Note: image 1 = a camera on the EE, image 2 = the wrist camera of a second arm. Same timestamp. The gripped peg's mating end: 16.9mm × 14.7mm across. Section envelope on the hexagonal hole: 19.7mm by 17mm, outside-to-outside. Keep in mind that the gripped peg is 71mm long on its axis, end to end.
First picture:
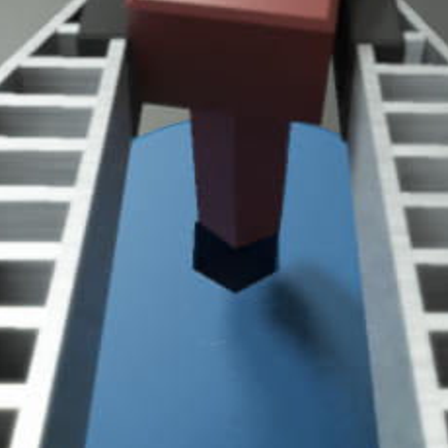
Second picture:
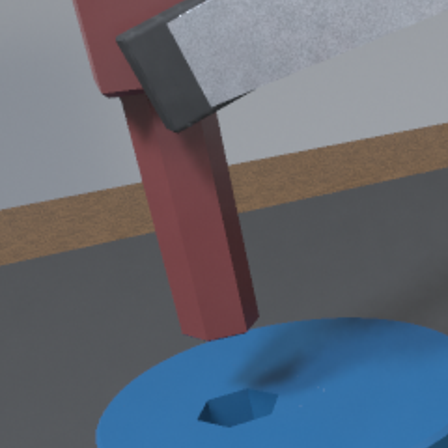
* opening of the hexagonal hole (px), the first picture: (236, 245)
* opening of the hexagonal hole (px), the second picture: (238, 407)

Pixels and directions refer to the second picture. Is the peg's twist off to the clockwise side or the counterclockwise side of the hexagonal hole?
clockwise

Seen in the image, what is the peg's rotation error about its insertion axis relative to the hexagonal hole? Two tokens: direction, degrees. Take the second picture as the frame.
clockwise 7
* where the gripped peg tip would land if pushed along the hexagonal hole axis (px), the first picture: (241, 249)
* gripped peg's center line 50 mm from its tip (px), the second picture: (163, 78)
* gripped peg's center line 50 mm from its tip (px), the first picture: (243, 41)

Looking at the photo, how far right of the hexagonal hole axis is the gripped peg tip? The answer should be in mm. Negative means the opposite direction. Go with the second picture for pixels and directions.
1
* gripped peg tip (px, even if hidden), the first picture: (242, 205)
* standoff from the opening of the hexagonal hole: 19 mm

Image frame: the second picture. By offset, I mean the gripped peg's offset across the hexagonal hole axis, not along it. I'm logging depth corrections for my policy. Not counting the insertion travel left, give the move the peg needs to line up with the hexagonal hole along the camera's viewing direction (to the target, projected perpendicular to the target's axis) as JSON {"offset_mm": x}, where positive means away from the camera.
{"offset_mm": -1}
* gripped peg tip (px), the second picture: (221, 326)
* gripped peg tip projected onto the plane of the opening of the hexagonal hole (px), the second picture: (240, 404)
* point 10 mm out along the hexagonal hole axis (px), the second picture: (229, 367)
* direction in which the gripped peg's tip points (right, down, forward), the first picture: [-0.03, 0.59, 0.80]

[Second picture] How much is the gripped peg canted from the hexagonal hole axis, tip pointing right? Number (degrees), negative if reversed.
0
